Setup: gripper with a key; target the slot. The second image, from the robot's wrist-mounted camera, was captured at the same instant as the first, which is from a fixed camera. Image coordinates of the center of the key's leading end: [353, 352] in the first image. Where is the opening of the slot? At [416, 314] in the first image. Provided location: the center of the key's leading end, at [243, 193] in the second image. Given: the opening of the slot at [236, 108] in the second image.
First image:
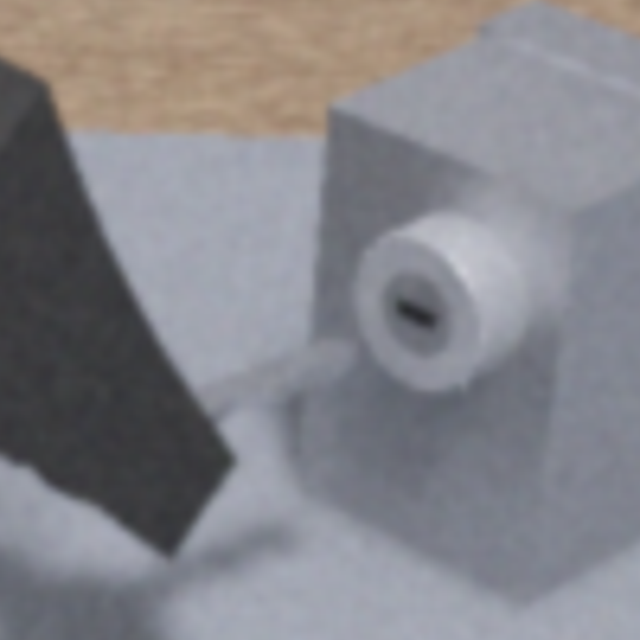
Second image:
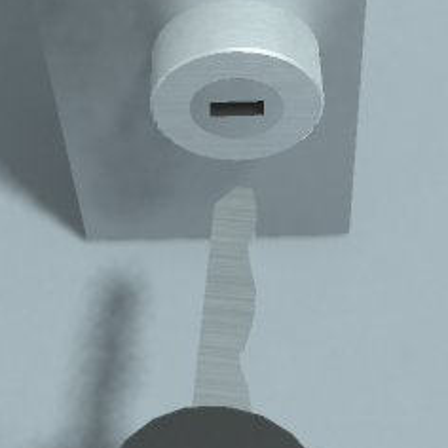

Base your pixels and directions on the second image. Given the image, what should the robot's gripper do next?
Tilt the key's rear end 5.8° right, pivoting on its leading end. Turn it 2.5° counterclockwise, as seen from its rear end. Shift the key 0.6 mm left and 0.7 mm toward the camera. Then slide it straight in.
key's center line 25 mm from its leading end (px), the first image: [218, 406]
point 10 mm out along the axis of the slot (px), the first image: [369, 337]
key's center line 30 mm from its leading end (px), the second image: [224, 411]
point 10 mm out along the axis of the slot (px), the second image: [238, 166]
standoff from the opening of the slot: 13.9 mm
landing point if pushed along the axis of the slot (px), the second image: [241, 111]
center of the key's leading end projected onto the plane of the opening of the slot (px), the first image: [419, 320]

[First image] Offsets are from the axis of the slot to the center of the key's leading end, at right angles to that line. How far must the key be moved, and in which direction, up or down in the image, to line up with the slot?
0.9 mm up
